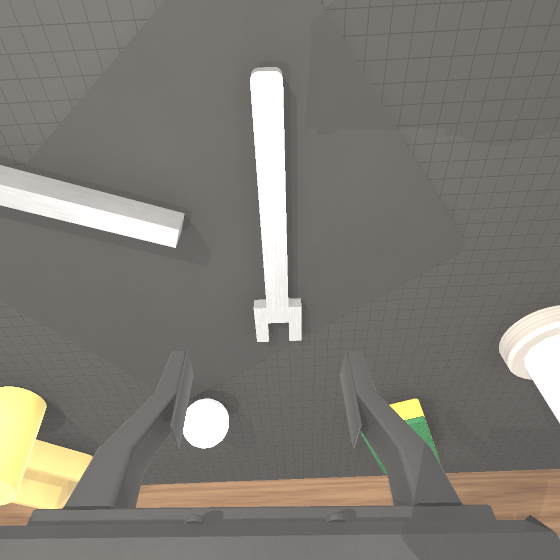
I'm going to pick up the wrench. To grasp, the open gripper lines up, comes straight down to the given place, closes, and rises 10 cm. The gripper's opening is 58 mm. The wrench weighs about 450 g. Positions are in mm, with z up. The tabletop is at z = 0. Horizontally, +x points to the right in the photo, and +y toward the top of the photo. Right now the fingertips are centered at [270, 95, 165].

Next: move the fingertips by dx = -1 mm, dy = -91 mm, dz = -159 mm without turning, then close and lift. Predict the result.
It's held firmly, and lifts cleanly.

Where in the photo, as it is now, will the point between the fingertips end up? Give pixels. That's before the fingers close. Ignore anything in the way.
[269, 281]
